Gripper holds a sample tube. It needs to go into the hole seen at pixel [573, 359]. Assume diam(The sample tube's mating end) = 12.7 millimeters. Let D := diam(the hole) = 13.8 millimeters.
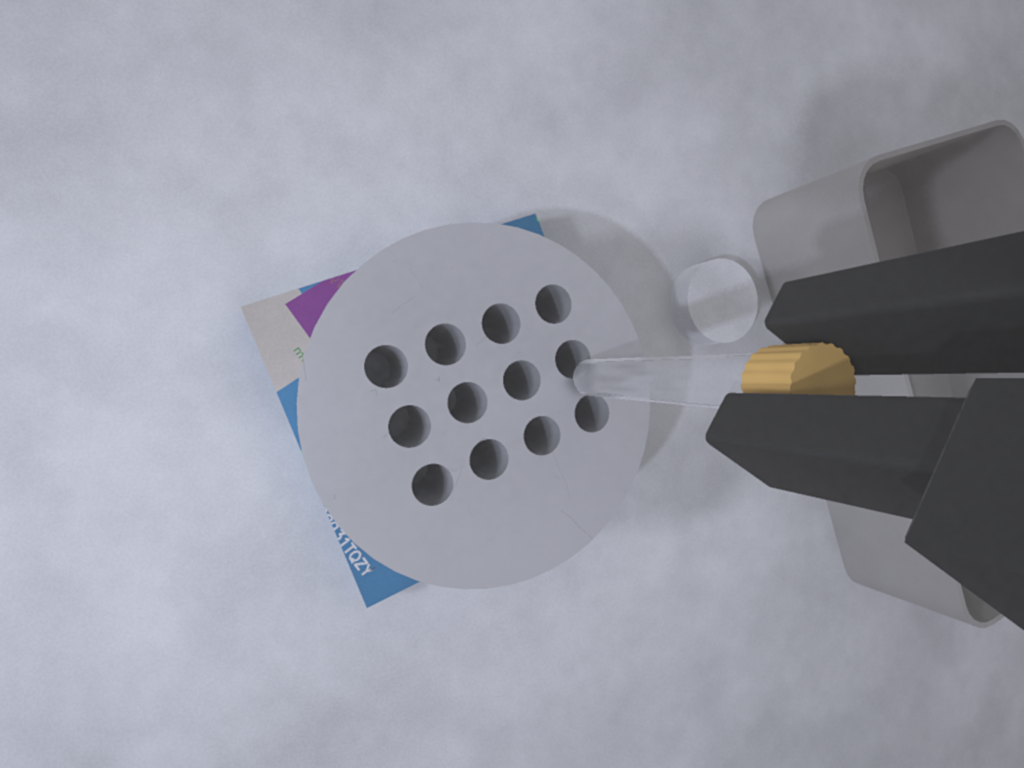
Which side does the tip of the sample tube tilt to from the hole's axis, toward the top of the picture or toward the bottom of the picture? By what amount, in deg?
up, 1.3°

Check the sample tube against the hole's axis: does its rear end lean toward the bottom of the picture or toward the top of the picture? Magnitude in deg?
down, 1.3°

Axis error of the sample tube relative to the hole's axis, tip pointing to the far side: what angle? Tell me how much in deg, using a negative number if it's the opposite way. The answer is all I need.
0.8

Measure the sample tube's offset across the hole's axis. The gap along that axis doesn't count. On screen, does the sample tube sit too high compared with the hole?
No

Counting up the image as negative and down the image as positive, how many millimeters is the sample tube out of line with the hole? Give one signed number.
+7 mm

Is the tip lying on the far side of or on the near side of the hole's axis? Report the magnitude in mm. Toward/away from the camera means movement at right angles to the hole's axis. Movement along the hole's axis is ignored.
far side, 4 mm
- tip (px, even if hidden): (588, 377)
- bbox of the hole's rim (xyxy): [555, 339, 590, 378]
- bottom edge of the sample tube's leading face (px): (589, 393)
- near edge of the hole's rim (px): (555, 360)
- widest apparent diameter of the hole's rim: 39 px
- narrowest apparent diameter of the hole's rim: 35 px
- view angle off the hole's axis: 24.9°
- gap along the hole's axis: 3 mm
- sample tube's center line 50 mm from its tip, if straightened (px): (670, 375)
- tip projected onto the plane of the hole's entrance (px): (584, 377)
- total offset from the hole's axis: 8 mm
